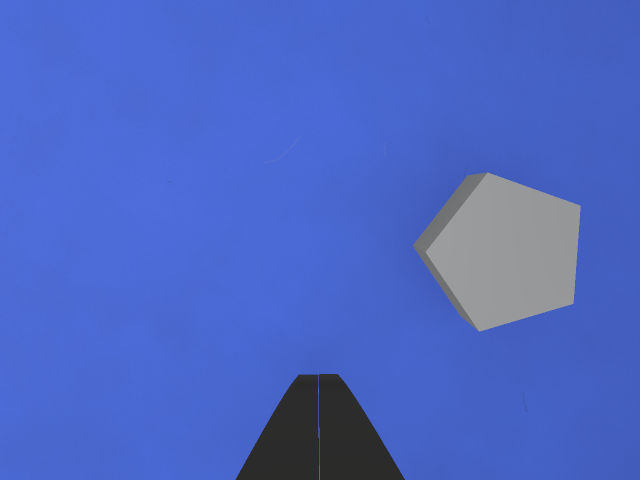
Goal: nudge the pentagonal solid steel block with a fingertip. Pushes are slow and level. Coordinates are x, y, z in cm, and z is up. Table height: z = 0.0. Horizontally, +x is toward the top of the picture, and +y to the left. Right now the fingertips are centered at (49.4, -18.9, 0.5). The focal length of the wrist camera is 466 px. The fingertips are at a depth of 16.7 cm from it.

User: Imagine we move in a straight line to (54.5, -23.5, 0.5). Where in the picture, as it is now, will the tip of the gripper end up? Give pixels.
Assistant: (448, 243)

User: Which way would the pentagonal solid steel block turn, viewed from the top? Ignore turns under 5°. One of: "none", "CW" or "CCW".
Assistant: CW

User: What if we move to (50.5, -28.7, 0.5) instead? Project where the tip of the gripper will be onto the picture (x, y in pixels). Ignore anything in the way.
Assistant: (591, 355)

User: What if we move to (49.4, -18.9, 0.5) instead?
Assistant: (319, 385)
